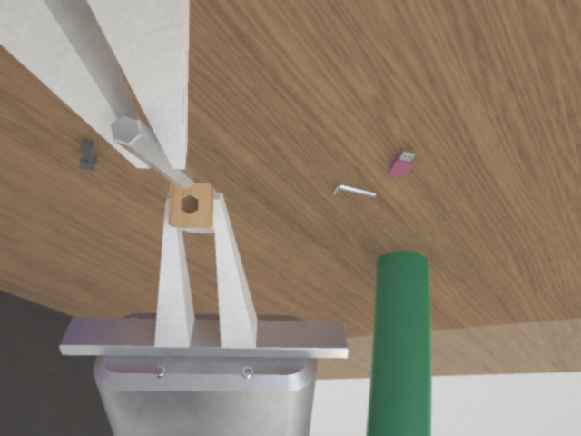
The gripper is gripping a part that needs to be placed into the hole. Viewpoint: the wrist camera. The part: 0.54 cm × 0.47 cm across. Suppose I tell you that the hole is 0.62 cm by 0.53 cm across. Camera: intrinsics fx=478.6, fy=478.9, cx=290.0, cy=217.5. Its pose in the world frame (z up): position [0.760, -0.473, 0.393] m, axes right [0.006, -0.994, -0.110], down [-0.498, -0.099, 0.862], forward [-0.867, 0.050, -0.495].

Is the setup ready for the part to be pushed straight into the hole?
Not yet. Roll the part 12° clockwise, as seen from its rear end. Move the part 2.1 mm to the left and 4.4 mm toward the bottom of the picture. Then slide it straight in.
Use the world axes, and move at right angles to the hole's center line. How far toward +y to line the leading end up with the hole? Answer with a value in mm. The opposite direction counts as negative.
+1.6
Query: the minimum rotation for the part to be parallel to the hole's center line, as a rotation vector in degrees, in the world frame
[0, 0, 0]
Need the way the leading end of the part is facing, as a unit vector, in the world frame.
[-0.91, 0.07, -0.42]
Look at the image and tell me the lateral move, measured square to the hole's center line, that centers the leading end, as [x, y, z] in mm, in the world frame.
[-1.8, 1.6, 4.2]
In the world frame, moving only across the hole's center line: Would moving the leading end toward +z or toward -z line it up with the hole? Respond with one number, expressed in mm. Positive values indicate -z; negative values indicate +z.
-4.2
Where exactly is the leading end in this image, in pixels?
[185, 180]
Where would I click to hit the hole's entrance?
[189, 204]
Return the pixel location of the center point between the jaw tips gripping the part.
[163, 160]
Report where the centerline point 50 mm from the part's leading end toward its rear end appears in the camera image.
[127, 130]
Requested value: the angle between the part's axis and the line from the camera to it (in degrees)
14°
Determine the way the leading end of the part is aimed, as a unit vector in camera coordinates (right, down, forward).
[-0.03, 0.08, 1.00]
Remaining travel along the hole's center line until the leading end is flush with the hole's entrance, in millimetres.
Hard to tell when looking along the axis: roughly 9 to 25 mm. A look from the side would help.
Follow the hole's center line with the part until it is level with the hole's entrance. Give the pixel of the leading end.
[196, 190]
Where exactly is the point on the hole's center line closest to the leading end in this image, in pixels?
[176, 196]
